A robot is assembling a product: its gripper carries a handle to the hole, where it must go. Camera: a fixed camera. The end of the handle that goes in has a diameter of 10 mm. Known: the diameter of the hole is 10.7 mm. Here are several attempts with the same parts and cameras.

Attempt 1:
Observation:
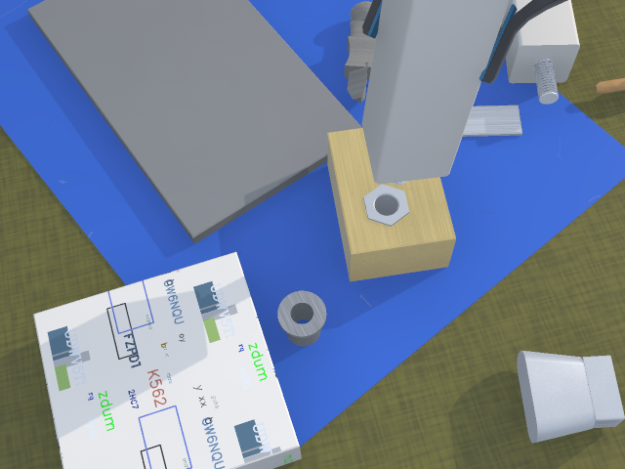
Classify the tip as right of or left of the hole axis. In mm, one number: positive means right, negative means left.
3.6
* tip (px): (398, 175)

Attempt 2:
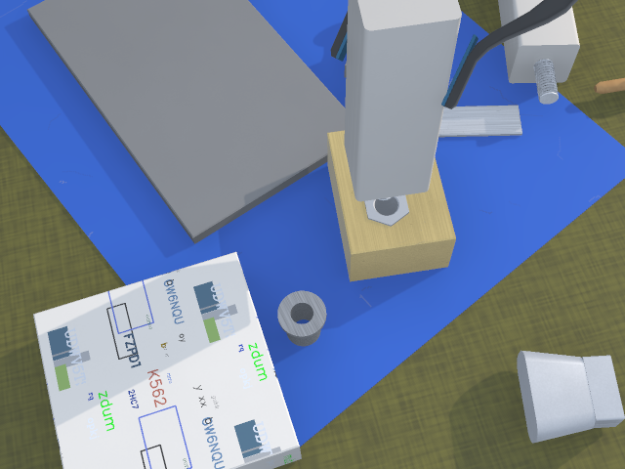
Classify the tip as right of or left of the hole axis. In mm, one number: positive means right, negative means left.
-2.0
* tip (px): (383, 191)

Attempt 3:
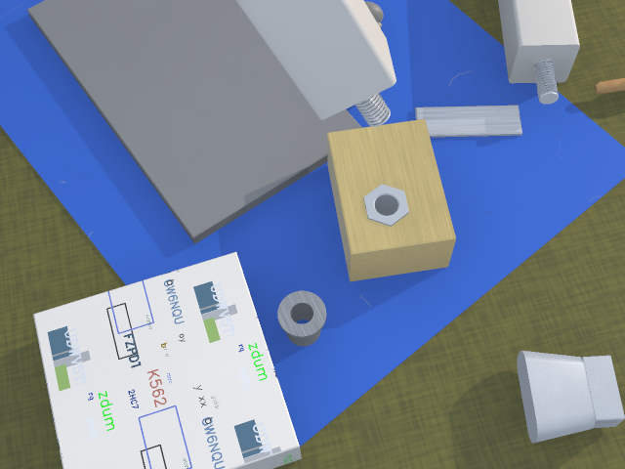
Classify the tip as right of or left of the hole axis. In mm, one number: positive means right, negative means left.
-6.4
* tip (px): (379, 117)

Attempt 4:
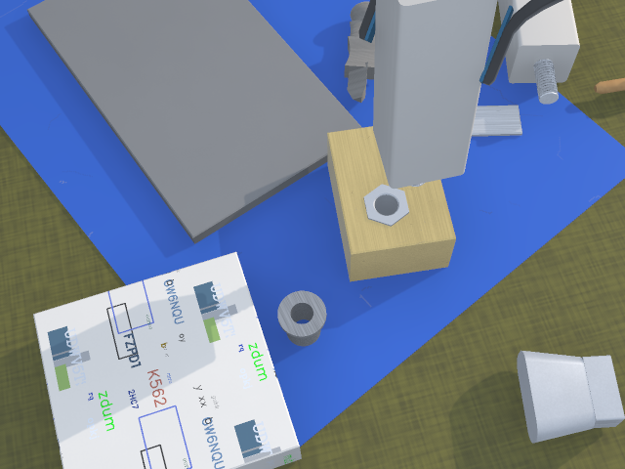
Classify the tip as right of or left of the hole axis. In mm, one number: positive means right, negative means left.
10.8
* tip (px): (415, 177)

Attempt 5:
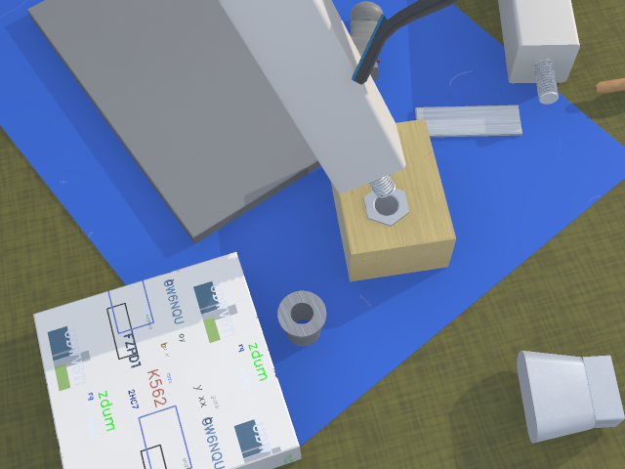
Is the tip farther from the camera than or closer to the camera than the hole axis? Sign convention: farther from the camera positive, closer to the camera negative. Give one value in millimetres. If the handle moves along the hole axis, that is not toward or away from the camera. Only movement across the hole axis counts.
1.5
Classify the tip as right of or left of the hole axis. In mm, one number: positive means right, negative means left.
-1.1
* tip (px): (385, 189)

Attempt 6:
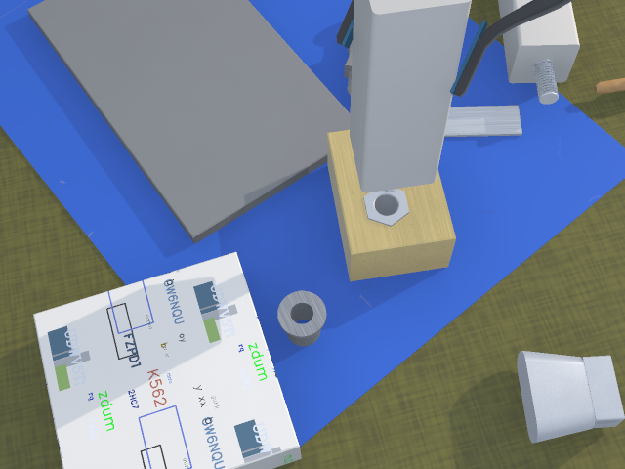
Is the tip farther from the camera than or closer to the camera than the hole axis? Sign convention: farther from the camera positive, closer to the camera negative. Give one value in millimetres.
0.0
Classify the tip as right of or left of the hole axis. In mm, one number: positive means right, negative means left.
0.0
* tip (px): (388, 183)

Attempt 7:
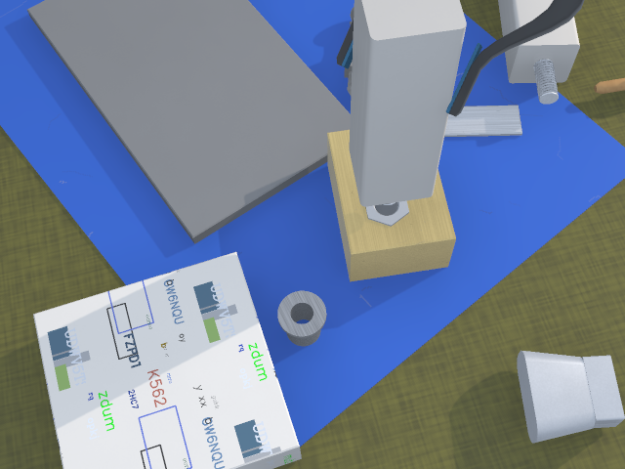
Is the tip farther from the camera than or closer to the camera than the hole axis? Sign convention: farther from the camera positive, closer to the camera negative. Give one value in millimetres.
0.1
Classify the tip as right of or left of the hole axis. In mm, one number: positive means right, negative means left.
0.1
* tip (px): (387, 196)

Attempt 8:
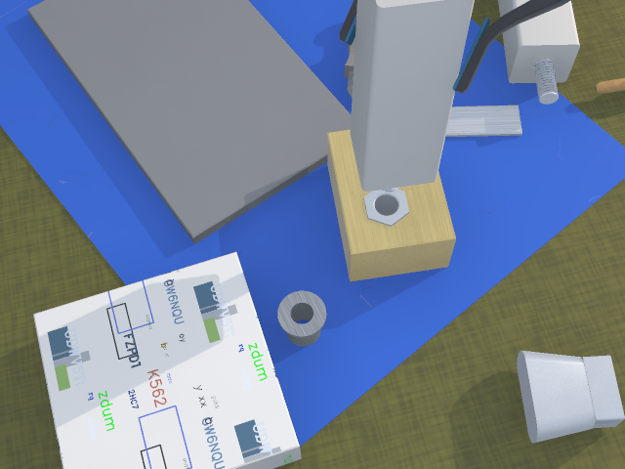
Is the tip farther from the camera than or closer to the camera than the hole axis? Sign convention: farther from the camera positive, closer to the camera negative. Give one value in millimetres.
0.1
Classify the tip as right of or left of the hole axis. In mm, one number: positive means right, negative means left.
0.1
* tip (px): (389, 183)
